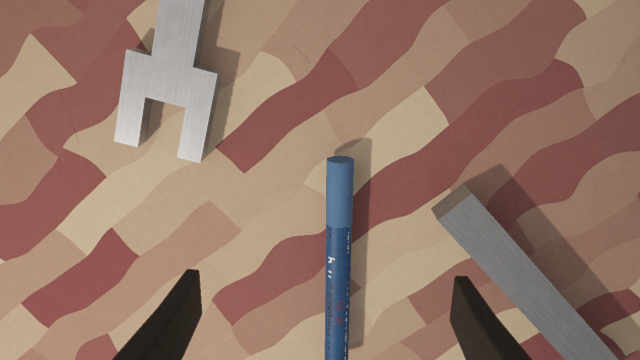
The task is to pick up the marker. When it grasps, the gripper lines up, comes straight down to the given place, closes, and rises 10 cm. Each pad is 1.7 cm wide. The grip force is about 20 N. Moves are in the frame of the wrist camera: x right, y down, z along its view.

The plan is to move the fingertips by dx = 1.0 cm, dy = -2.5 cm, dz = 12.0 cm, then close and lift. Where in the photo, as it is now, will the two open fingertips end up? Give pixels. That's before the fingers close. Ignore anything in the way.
(270, 199) and (410, 202)

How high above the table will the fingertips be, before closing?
2.1 cm

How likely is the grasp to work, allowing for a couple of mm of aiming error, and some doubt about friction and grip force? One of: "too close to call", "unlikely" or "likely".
unlikely

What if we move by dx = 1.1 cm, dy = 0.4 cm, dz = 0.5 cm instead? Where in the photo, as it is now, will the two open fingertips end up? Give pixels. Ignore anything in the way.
(238, 300) and (482, 306)

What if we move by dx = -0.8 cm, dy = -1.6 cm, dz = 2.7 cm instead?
(198, 234) and (410, 239)

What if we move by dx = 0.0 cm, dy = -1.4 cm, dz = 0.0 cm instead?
(201, 250) and (451, 256)

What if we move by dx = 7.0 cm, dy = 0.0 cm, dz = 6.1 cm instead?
(390, 260) and (570, 265)

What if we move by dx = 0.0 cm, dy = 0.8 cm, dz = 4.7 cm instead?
(228, 286) and (420, 291)

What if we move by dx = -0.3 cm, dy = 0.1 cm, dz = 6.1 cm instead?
(227, 263) and (406, 268)

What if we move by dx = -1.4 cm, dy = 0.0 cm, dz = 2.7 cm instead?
(181, 275) and (394, 280)
